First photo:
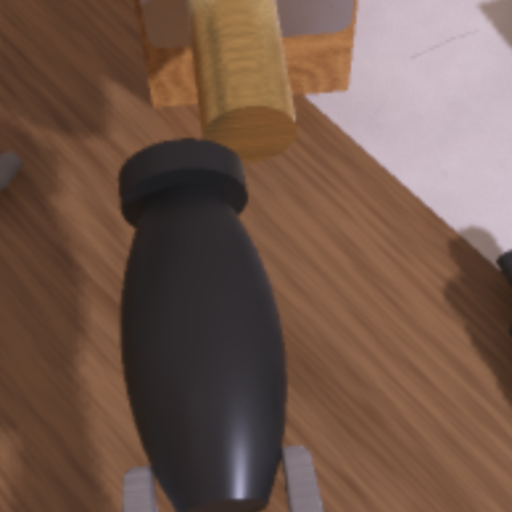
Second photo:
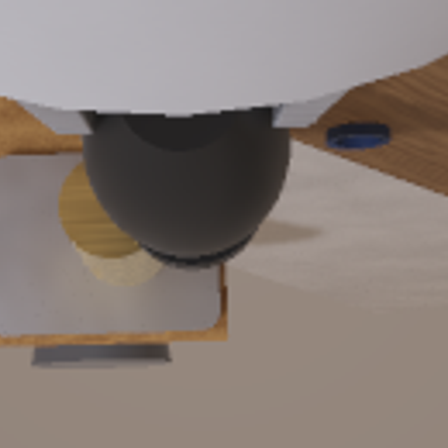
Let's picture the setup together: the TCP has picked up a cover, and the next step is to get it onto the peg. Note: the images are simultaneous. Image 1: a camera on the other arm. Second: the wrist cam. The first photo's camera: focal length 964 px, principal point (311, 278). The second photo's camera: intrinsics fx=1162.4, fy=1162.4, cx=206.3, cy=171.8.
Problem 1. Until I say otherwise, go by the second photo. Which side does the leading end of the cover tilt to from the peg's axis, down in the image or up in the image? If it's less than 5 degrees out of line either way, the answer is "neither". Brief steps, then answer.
Leading end at (193, 199)
50 mm back along its center line: (186, 143)
If it were straight, that would be at (193, 143)
The difference has a component of 0.5 px down in the image
At about 5.64 px/mm, that's 0.5 / 5.64 = 0.1 mm
Its tail end leans asin(0.1 / 50) = 0° that way
So: neither
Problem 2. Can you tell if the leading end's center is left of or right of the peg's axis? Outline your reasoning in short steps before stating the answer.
Leading end at (193, 199), peg at (112, 204)
Gap along the axis ≈ 10.5 mm
Pushed straight on, it lands at (193, 208)
Its miss has a component of 81.0 px right
Scale that way ≈ 4.49 px/mm
Offset = 81.0 / 4.49 = 18.0 mm
So: right
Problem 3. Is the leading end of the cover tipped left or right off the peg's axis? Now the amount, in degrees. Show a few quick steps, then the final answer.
Leading end at (193, 199)
50 mm back along its center line: (186, 143)
If it were straight, that would be at (193, 143)
The difference has a component of 6.3 px left
At about 5.81 px/mm, that's 6.3 / 5.81 = 1.1 mm
Its tail end leans asin(1.1 / 50) = 1° that way, so its leading end points right
So: right, 1 degree
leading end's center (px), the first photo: (181, 175)
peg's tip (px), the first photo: (249, 135)
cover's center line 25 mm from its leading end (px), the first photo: (192, 265)
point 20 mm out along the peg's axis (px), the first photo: (259, 203)
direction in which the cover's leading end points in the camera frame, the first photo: [-0.17, -0.88, 0.45]
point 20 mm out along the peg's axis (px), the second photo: (105, 186)
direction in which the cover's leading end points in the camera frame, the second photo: [0.01, 0.21, 0.98]
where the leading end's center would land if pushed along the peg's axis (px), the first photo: (177, 139)
